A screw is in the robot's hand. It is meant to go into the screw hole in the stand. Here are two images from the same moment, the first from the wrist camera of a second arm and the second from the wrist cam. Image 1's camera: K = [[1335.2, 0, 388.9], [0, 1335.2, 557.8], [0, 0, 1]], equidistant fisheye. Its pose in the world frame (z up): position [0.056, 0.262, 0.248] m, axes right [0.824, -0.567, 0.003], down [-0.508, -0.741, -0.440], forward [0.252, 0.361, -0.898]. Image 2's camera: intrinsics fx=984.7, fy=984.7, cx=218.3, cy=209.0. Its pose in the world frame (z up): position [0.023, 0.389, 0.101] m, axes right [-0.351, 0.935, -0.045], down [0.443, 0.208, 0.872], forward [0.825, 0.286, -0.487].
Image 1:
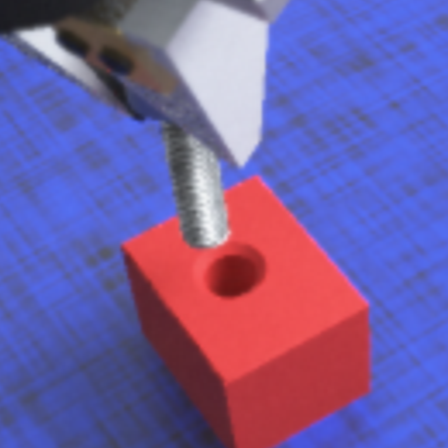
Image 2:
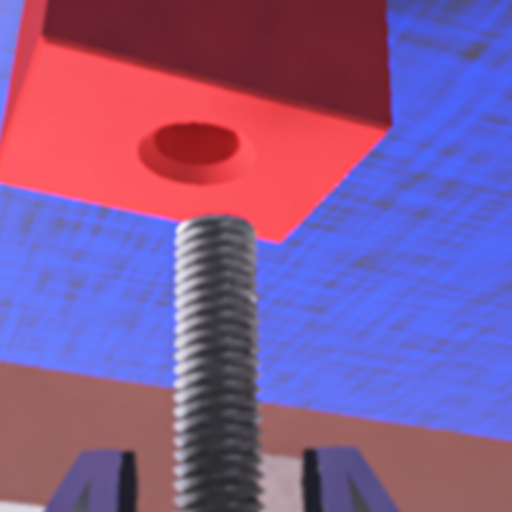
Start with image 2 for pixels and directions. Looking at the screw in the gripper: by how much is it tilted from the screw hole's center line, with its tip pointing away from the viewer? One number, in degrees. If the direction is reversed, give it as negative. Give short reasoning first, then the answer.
If it were straight, the screw would be seen about 62° from end-on
It's seen about 64° from end-on
Its back end leans 64 - 62 = 2° away from the viewer, so its tip points toward the viewer
Answer: -2
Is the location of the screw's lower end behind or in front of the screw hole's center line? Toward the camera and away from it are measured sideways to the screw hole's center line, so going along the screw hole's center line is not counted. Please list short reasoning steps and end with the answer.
Image 2: tip at [216, 229], screw hole at [196, 155]
Image 1: tip at [205, 233], screw hole at [229, 270]
Let g be the gap along the axis, d the offset away from image 2's camera, and s the offset to the right in image 2
s ≈ 3.0 mm
In image 2 it looks 8.8 mm out along the axis: 0.85 g + 0.53 d - 0.01 s = 8.8
In image 1 it looks -3.6 mm across the axis (right is positive): 0.74 d - 0.67 s = -3.6
Solving: g = 11.7 mm, d = -2.1 mm
Answer: in front
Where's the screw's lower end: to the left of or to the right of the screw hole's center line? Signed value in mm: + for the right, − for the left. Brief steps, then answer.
Tip at [216, 229], screw hole at [196, 155]
Gap along the axis ≈ 11.8 mm
Pushed straight in, it lands at [220, 147]
Its miss has a component of 23.6 px to the right
Scale that way ≈ 7.78 px/mm
Offset = 23.6 / 7.78 = 3.0 mm
Answer: 3.0
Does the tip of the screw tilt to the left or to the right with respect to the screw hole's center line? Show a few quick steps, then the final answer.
Tip at [216, 229]
30 mm back along its center line: [219, 479]
If it were straight, that would be at [203, 476]
The difference has a component of 16.4 px to the right
At about 9.3 px/mm, that's 16.4 / 9.3 = 1.8 mm
Its back end leans asin(1.8 / 30) = 3° that way, so its tip points to the left
Answer: left
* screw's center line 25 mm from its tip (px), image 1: [189, 141]
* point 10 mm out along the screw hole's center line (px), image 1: [225, 239]
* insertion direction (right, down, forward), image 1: [0.00, 0.44, 0.90]
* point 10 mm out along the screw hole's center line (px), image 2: [192, 223]
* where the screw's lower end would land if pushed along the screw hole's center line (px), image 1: [211, 270]
